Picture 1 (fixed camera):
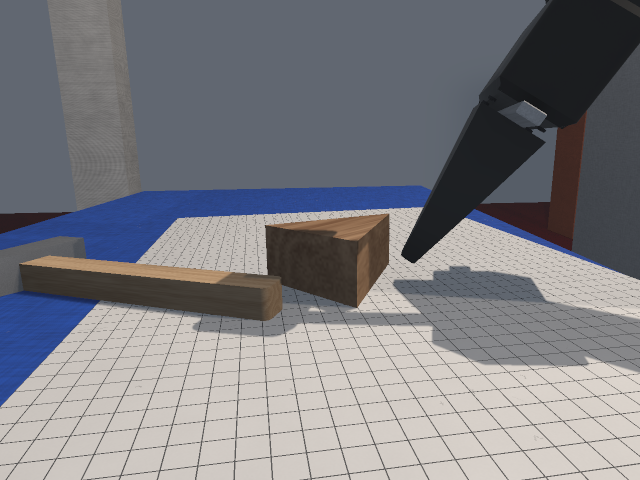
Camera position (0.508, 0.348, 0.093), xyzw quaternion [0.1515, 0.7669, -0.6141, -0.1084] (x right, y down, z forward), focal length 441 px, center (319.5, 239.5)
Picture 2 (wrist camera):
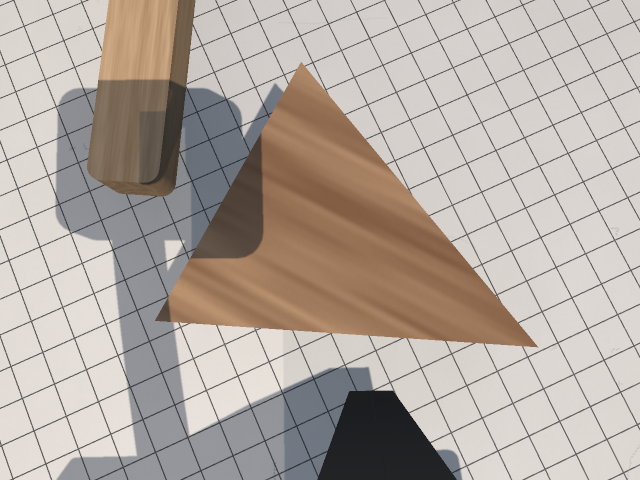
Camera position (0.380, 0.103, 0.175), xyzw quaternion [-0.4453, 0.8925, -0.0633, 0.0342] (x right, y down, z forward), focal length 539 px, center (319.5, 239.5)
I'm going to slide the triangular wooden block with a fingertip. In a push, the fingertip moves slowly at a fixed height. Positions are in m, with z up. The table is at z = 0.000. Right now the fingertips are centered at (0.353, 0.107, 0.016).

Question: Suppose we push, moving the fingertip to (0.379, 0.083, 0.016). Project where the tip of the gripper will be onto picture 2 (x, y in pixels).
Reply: (379, 278)

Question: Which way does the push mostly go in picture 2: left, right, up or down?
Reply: up

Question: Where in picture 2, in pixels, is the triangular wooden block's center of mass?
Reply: (329, 248)

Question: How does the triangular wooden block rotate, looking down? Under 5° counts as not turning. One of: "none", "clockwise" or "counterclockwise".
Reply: counterclockwise

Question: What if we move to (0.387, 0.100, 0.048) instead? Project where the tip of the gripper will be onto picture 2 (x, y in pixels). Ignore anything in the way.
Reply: (316, 283)

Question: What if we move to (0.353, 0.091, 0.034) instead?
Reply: (423, 375)
